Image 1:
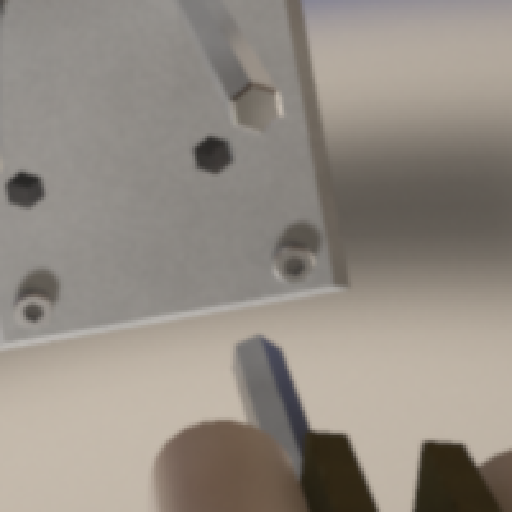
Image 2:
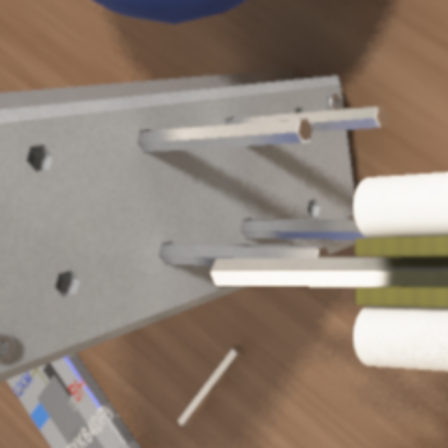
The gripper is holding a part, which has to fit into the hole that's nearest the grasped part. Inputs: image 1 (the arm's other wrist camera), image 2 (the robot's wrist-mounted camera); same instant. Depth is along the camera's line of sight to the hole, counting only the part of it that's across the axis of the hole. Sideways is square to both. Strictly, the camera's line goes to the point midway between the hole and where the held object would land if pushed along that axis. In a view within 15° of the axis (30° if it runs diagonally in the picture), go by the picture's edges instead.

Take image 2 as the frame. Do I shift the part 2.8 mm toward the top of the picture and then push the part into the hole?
No. That move goes the wrong way. Swing the part's rear end 2° toward the bottom of the picture, pivoting on its leading end. Turn it 15° counterclockwise, as seen from its rear end. Move the part 2.8 mm toward the bottom of the picture. Then slide it straight in.
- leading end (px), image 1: [256, 356]
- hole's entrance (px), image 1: [213, 154]
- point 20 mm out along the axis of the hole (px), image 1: [260, 265]
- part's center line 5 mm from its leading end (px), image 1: [270, 401]
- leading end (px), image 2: [220, 271]
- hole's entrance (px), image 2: [67, 283]
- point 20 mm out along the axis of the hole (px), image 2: [159, 289]
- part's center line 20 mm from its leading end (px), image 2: [347, 271]
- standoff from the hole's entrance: 31.6 mm
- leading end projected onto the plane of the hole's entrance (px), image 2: [66, 264]
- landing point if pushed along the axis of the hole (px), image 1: [183, 156]
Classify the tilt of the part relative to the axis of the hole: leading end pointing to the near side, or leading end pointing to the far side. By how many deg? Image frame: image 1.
2° to the far side
